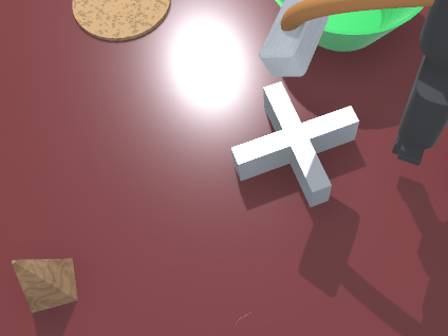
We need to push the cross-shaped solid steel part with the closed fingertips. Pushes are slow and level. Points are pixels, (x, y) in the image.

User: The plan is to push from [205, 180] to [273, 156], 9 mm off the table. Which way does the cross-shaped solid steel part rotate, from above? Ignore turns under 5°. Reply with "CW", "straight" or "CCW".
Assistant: straight
